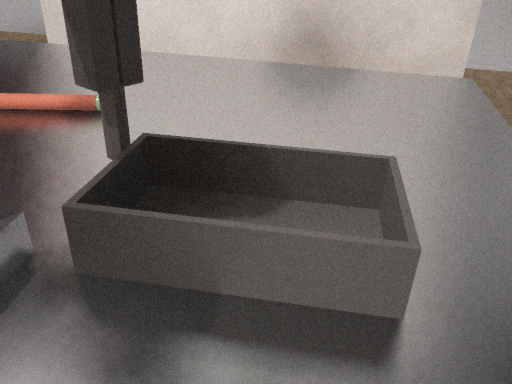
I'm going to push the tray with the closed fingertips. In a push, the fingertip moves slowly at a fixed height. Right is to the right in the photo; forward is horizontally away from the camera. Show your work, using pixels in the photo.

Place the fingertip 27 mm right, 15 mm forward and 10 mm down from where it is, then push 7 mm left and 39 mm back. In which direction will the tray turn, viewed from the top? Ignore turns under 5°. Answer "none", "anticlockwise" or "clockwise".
Center of mass: (249, 218)
Path: (171, 166) to (147, 196)
Looking along the push, its line passes 62 mm right of the center of mass.
Pushing on the right turns it counterclockwise.
Answer: anticlockwise
